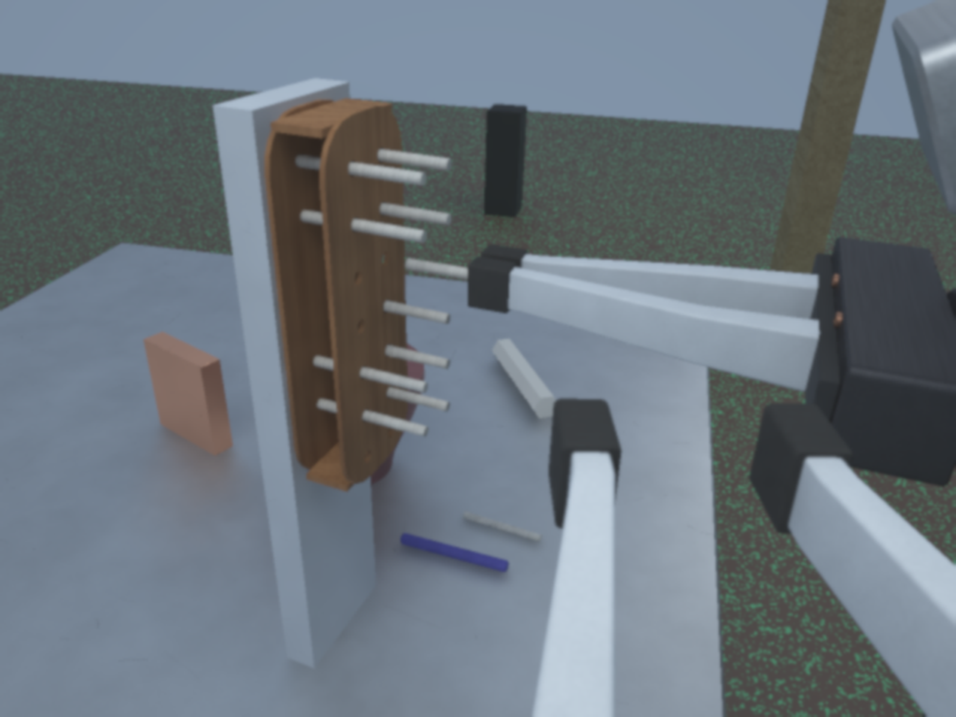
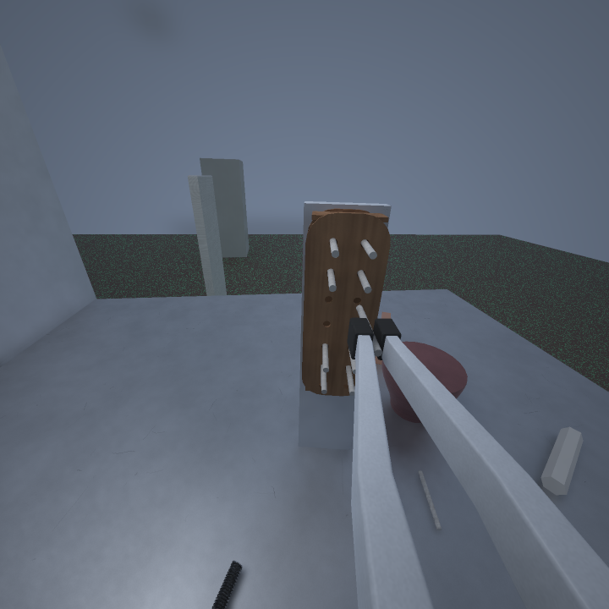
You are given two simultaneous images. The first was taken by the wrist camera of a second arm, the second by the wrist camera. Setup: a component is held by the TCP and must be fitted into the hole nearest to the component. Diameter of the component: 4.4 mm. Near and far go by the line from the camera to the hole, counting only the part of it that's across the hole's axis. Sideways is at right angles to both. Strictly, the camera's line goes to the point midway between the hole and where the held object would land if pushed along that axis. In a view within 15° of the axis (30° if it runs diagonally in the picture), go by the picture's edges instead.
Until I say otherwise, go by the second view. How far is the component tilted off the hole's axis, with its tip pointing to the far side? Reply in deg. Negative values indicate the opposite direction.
-1
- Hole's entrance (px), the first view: [385, 258]
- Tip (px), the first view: [408, 263]
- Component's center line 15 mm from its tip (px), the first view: [442, 269]
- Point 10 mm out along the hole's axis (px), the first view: [407, 263]
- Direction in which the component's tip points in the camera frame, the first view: [-0.94, -0.19, 0.29]
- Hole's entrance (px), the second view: [357, 301]
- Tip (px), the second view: [359, 307]
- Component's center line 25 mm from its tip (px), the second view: [367, 326]
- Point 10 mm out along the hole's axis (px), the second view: [359, 307]
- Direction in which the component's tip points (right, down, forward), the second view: [0.00, -0.45, 0.89]
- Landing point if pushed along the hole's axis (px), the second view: [357, 301]
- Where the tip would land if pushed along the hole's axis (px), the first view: [385, 259]
